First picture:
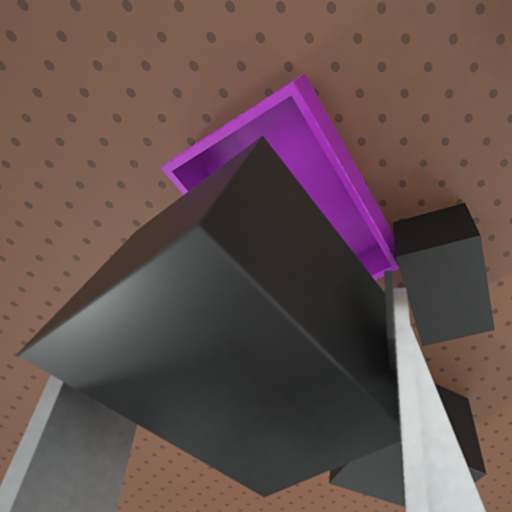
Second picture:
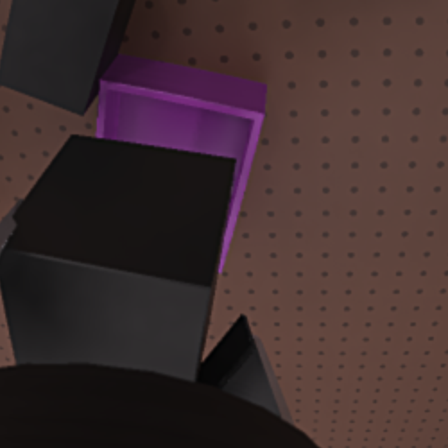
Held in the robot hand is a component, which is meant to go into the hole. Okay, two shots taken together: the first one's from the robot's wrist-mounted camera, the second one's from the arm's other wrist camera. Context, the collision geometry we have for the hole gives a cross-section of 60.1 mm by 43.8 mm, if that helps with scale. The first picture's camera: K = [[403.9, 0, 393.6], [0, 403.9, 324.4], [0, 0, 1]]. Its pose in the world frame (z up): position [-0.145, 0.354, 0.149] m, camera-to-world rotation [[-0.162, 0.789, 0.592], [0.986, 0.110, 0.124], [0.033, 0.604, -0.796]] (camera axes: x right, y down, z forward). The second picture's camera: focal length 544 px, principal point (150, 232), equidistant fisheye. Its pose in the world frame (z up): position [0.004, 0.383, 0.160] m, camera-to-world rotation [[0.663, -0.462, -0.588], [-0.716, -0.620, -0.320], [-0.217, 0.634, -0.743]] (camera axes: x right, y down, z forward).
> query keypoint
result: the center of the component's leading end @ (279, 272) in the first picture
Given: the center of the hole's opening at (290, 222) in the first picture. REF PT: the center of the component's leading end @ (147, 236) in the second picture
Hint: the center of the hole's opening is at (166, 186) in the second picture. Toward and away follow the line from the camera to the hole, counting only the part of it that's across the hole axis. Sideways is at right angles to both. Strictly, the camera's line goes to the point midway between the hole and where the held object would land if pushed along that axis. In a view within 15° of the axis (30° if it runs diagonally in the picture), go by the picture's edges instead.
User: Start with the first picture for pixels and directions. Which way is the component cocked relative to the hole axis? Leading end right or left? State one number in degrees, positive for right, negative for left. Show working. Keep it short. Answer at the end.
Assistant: Leading end at (279, 272)
30 mm back along its center line: (257, 345)
If it were straight, that would be at (252, 341)
The difference has a component of 5.7 px right
At about 4.79 px/mm, that's 5.7 / 4.79 = 1.2 mm
Its rear end leans asin(1.2 / 30) = 2° that way, so its leading end points left
Final answer: -2
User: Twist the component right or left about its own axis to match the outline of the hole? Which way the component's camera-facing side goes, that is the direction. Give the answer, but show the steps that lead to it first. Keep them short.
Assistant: Across its leading end, its midline runs from (196, 185) to (341, 338)
Matched to the hole, that would run from (203, 180) to (335, 341)
So it's rolled about 4° left
Final answer: right
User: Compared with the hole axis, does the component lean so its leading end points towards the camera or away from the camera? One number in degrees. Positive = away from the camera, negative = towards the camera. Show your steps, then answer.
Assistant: If it were straight, the component would be seen about 32° from end-on
It's seen about 33° from end-on
Its rear end leans 33 - 32 = 1° away from the camera, so its leading end points towards the camera
Final answer: -1
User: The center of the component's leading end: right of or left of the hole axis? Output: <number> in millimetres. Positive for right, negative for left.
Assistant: 2.4
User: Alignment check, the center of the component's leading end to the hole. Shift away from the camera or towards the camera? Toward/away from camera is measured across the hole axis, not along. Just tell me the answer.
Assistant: towards
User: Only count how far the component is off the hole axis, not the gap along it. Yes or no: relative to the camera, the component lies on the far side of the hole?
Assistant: Yes
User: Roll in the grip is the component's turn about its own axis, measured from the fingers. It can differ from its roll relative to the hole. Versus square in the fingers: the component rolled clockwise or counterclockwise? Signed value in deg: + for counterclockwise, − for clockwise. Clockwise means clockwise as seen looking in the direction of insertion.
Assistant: 29
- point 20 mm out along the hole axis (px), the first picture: (278, 250)
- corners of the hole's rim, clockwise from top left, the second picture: (106, 88), (254, 119), (216, 267), (96, 239)
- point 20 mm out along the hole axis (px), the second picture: (153, 225)
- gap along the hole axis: 28.5 mm
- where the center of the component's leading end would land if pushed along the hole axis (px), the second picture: (167, 178)
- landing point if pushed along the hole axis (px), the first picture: (295, 229)
